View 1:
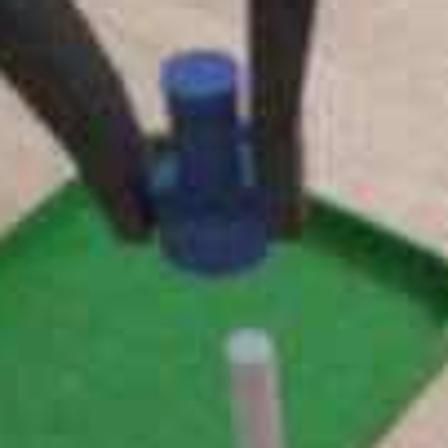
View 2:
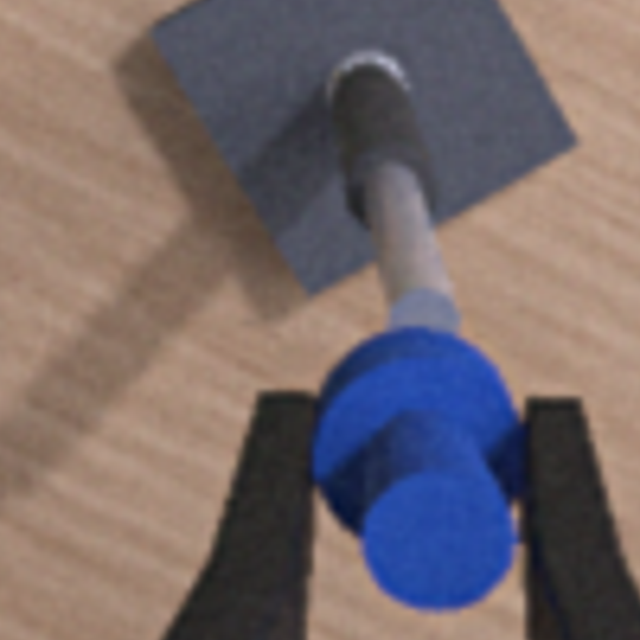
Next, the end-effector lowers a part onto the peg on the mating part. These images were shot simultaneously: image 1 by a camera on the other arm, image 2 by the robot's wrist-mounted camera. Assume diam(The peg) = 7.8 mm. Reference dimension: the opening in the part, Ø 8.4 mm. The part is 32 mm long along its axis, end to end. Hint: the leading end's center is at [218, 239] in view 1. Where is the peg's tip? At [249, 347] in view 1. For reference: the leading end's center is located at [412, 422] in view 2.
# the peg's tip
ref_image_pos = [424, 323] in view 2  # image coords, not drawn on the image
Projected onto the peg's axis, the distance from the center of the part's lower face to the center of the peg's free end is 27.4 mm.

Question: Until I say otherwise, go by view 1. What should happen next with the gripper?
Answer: Tilt the part's rear end 3° toward the viewer, pivoting on its leading end. Shift the part 3.3 mm to the right and 1.1 mm away from the viewer. Then guide it straight on.
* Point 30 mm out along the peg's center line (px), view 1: [236, 221]
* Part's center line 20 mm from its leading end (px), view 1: [207, 140]
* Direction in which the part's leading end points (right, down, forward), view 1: [-0.03, 0.68, 0.73]
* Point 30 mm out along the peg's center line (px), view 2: [447, 415]
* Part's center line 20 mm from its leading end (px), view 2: [428, 491]
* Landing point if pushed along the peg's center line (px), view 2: [396, 337]
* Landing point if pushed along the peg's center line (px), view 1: [231, 353]
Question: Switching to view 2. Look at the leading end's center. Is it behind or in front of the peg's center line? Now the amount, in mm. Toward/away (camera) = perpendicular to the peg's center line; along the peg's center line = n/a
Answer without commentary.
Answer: 1.0 mm behind
